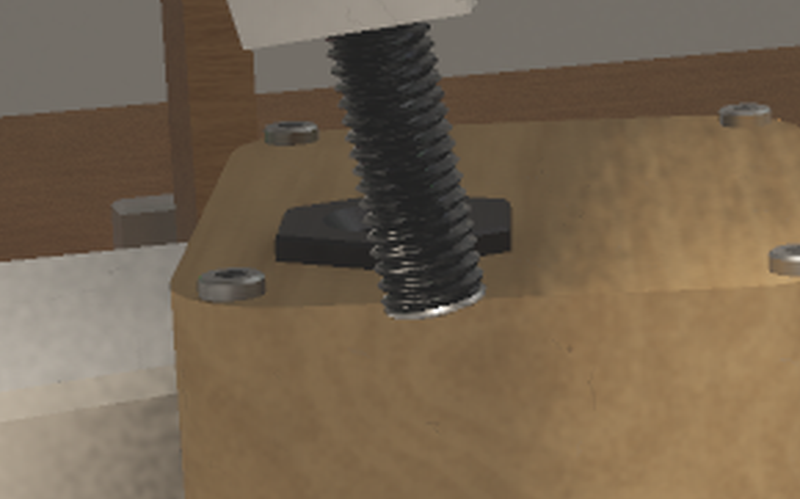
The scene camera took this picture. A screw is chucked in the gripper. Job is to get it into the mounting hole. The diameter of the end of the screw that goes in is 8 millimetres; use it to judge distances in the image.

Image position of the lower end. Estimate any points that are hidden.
(436,303)
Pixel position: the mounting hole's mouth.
(395,216)
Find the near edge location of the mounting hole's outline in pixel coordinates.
(395,227)
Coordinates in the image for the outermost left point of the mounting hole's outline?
(342,219)
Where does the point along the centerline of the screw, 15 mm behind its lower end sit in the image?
(394,111)
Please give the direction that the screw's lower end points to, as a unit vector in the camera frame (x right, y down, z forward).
[0.17, 0.95, 0.27]
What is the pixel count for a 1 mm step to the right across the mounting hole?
11.8
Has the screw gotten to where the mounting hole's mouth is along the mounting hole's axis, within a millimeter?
yes
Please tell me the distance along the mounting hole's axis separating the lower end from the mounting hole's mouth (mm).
1
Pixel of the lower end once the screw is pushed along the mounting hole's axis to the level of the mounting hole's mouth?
(436,313)
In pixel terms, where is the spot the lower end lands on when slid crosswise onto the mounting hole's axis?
(394,208)
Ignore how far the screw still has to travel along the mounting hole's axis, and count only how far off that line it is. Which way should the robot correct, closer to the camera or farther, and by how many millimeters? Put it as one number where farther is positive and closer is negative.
+36 mm
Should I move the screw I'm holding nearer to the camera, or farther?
I should move it farther.
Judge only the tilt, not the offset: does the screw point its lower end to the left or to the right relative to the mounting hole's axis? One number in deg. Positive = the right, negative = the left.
9
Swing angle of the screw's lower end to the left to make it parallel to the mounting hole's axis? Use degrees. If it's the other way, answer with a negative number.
9
